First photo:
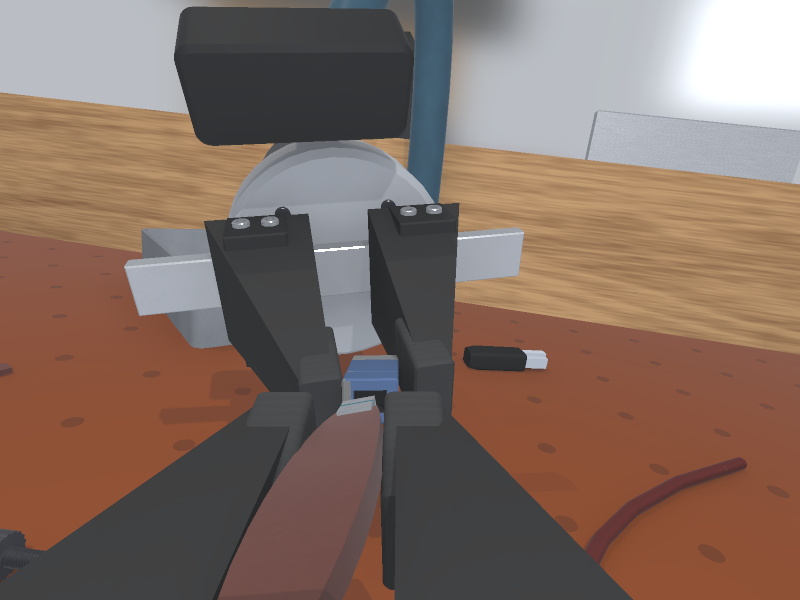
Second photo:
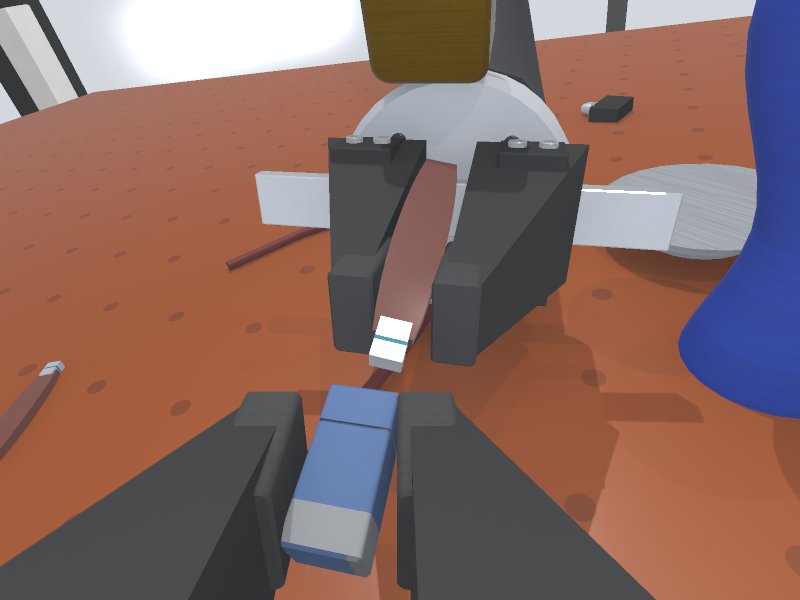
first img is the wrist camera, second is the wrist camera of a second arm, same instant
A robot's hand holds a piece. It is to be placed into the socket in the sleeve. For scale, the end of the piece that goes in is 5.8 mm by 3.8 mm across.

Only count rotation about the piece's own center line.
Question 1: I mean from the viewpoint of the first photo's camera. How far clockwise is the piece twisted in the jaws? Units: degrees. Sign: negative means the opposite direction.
-10
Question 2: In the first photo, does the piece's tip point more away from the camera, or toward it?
Away
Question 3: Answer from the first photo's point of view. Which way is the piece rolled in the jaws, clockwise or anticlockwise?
Anticlockwise
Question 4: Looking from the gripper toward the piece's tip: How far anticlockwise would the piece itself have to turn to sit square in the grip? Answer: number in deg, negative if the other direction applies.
-10
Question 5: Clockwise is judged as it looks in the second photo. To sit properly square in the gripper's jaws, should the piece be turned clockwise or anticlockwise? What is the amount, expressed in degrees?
10 degrees anticlockwise
